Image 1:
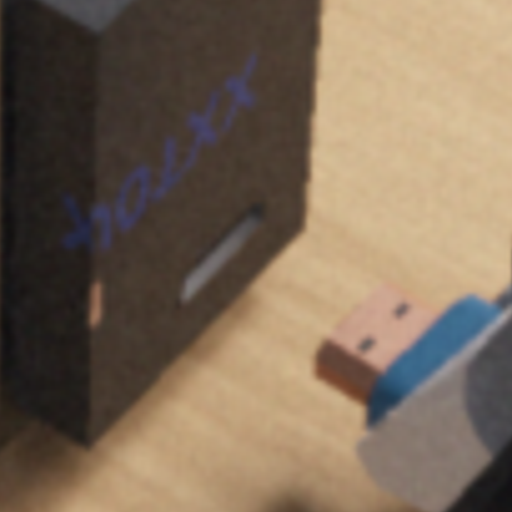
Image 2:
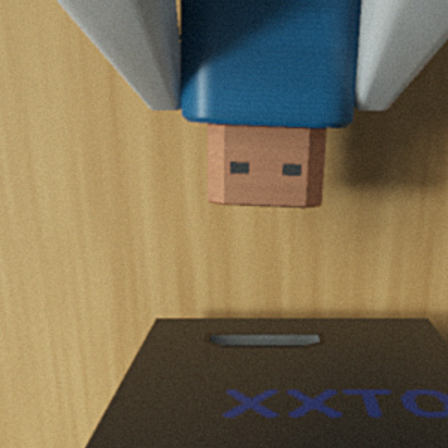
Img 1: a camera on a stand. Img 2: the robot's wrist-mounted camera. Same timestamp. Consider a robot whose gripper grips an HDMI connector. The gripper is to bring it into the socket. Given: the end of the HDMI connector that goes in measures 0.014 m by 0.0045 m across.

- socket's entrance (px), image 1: (224, 246)
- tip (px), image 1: (351, 322)
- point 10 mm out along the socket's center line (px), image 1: (298, 290)
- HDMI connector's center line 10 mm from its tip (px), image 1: (425, 367)
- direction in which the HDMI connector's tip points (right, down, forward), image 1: [-0.76, -0.53, 0.38]
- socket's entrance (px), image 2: (264, 340)
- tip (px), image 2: (264, 204)
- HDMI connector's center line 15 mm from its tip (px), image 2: (269, 66)
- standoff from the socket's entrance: 17.2 mm
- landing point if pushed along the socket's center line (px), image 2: (264, 340)
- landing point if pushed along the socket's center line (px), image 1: (224, 246)

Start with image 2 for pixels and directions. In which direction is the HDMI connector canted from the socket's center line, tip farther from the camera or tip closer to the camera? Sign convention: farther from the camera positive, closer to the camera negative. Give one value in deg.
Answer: 1

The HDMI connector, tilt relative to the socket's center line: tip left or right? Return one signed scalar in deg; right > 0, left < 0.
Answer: -2

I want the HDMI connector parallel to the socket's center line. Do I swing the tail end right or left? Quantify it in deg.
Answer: 2° left
